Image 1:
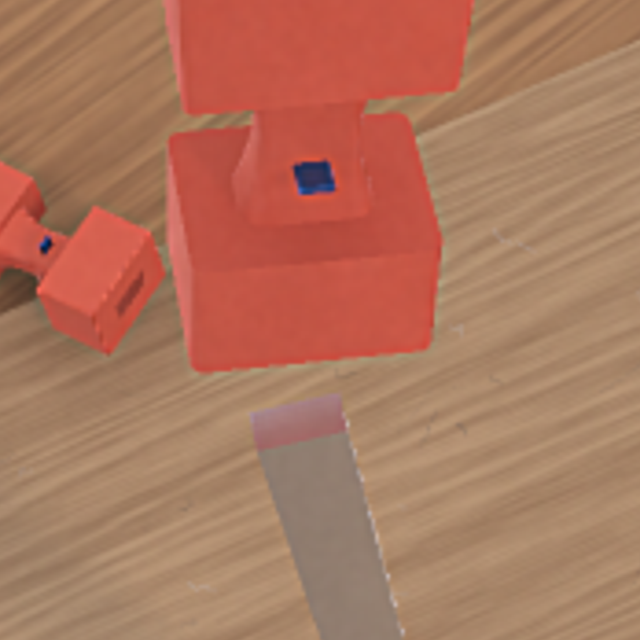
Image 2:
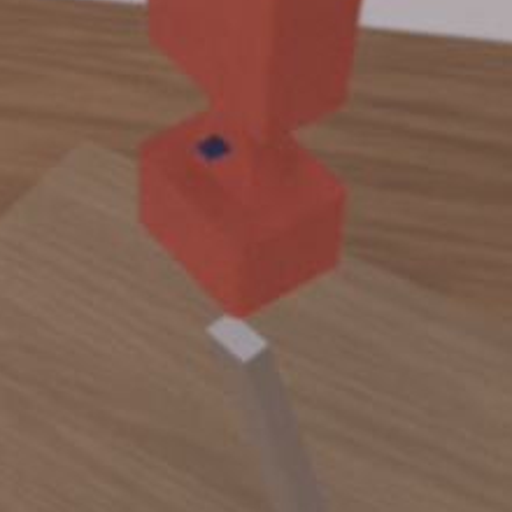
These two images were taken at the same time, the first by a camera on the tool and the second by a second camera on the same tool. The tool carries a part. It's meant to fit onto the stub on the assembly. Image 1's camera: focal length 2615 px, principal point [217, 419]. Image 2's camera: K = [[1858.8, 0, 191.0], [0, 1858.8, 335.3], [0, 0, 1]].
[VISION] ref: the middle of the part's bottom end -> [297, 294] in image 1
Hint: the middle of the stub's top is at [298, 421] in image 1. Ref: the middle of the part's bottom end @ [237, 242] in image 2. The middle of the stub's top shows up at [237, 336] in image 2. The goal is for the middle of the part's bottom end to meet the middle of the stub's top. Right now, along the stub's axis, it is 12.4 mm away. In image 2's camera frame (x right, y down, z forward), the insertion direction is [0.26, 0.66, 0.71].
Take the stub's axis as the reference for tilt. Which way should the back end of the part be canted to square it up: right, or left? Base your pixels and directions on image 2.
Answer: It should be canted left.

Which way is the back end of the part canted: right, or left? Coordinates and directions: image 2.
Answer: It's canted right.

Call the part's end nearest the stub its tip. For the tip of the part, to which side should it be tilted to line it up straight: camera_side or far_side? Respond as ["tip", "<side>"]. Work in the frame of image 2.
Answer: ["tip", "camera_side"]

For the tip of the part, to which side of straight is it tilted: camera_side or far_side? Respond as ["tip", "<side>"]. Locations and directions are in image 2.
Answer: ["tip", "far_side"]

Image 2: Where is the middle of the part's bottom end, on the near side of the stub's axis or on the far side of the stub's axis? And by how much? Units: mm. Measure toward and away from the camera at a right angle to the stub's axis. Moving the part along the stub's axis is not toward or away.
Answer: Near side, 1 mm

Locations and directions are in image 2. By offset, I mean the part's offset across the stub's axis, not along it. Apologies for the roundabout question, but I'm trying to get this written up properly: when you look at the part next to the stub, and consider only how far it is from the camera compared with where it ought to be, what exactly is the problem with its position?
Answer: It's too close to the camera
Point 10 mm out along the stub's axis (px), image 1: [276, 351]
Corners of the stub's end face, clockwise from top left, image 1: [249, 412], [339, 392], [347, 431], [256, 451]
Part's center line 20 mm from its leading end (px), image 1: [310, 58]
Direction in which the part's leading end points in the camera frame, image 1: [-0.01, 0.64, 0.77]
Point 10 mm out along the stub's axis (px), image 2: [210, 264]
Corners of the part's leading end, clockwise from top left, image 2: [133, 219], [240, 164], [343, 264], [234, 325]
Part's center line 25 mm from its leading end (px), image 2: [247, 26]
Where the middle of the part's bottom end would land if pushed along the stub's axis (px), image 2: [269, 333]
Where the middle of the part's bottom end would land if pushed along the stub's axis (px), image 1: [322, 385]

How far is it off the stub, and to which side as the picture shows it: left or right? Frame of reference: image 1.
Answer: 2 mm to the right

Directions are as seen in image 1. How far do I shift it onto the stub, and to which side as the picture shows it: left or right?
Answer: 2 mm to the left

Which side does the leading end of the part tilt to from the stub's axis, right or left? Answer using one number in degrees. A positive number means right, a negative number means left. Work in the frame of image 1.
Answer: -12

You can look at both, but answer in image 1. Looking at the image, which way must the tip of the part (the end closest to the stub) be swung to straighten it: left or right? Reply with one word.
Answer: right
